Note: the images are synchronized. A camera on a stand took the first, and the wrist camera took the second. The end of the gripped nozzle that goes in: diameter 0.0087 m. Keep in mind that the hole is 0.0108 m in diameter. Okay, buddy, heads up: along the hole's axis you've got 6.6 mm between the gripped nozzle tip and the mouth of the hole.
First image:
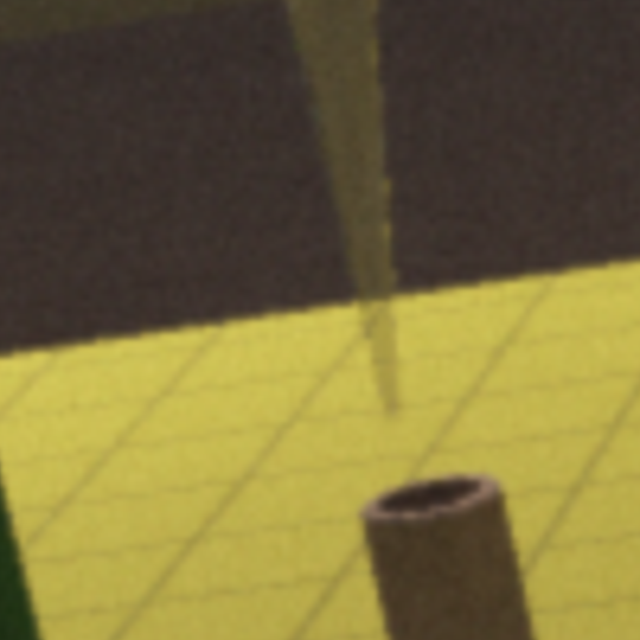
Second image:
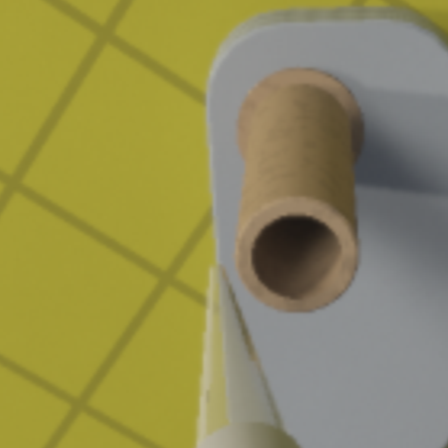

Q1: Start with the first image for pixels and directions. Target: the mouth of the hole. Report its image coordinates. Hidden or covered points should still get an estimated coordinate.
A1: (429, 495)

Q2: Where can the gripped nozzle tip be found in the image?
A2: (393, 416)

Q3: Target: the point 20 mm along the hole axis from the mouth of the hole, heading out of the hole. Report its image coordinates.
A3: (387, 305)

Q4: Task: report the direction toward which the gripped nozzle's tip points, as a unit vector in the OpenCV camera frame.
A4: [0.11, 0.91, 0.41]

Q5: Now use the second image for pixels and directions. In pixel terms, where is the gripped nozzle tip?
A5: (217, 271)

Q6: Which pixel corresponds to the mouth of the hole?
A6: (296, 257)

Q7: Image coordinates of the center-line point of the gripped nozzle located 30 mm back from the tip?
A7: (234, 386)

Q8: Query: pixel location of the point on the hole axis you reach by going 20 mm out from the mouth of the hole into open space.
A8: (294, 330)

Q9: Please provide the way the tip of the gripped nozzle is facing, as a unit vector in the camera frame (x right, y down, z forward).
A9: [-0.11, -0.45, 0.89]

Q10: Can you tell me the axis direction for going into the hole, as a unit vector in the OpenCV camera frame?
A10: [0.00, -0.48, 0.88]

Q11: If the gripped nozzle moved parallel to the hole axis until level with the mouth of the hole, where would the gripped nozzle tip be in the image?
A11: (221, 249)

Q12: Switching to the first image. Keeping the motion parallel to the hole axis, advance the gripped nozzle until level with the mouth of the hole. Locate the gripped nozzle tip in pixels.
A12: (406, 477)

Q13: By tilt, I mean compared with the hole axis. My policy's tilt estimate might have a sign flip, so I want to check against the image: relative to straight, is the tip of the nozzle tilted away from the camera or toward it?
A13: The tip is tilted away from the camera.

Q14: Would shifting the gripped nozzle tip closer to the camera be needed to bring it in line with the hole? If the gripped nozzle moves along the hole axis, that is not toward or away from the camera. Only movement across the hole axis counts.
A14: Yes

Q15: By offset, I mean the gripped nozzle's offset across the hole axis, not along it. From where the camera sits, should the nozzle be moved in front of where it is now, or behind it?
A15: in front

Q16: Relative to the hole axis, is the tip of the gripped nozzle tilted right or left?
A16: Left

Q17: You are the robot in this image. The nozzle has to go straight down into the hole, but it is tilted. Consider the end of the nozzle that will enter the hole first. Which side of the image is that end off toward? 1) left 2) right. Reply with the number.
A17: 1
